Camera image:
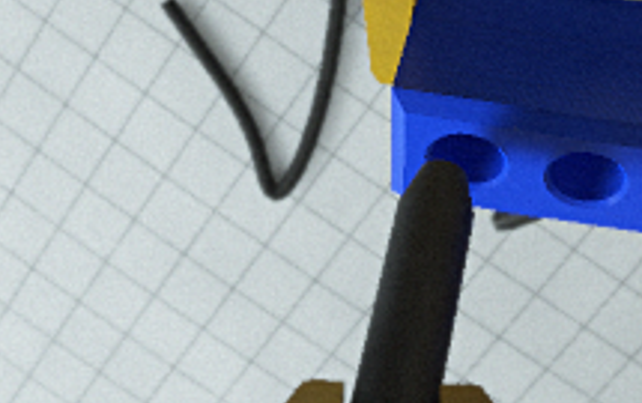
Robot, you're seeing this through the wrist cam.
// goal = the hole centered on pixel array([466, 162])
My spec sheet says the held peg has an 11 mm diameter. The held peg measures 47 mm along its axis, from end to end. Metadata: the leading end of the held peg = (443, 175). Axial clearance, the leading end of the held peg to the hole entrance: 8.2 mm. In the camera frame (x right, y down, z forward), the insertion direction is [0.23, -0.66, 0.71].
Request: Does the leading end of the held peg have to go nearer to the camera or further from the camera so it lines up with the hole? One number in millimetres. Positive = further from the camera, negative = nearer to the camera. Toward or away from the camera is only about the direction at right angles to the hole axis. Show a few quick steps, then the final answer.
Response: Tip at (443, 175), hole at (466, 162)
Gap along the axis ≈ 8.2 mm
Pushed straight in, it lands at (453, 133)
Its miss has a component of 25.2 px nearer to the camera
Scale that way ≈ 4.39 px/mm
Offset = 25.2 / 4.39 = 5.7 mm
So: 5.7
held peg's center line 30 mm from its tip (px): (405, 354)
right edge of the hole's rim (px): (503, 171)
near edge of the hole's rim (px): (472, 138)
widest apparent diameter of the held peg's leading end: 49 px
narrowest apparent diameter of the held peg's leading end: 30 px
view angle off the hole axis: 50°
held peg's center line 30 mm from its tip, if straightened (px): (400, 349)
